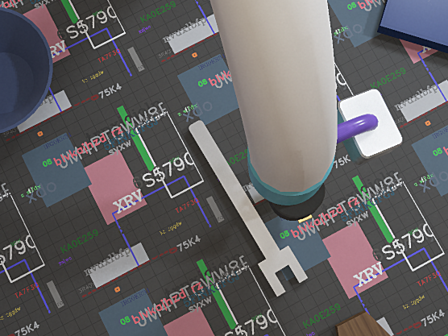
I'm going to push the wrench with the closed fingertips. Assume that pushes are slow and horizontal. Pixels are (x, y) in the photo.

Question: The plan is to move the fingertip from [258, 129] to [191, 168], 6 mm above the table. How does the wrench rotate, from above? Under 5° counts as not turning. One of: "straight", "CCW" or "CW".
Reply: CCW

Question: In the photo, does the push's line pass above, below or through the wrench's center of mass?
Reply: Above it

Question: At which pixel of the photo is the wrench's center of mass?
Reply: [247, 211]

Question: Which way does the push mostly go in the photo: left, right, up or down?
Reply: left
